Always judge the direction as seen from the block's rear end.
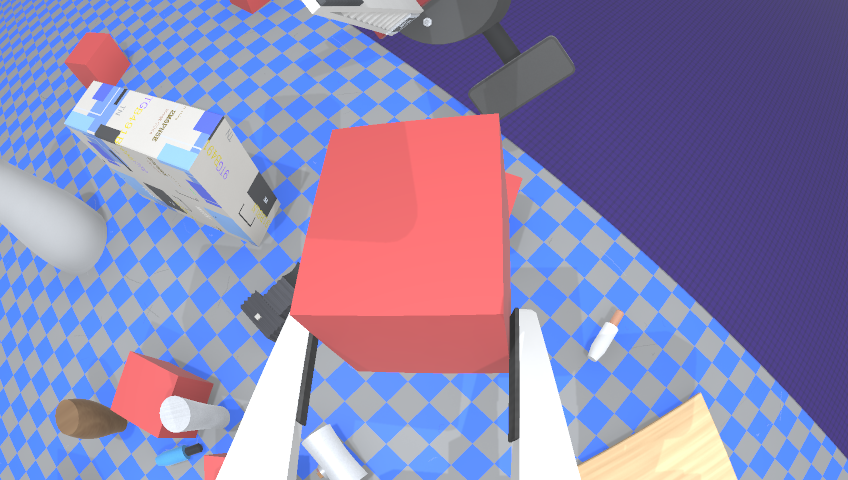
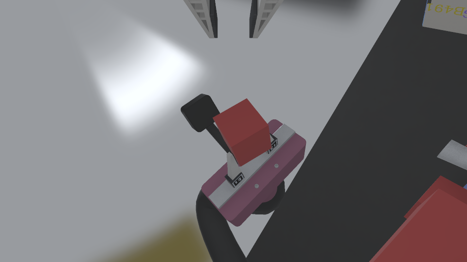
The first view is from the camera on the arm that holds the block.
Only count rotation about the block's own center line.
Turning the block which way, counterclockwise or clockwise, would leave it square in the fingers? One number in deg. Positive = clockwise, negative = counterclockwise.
14

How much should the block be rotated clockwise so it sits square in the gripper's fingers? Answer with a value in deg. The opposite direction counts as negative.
14
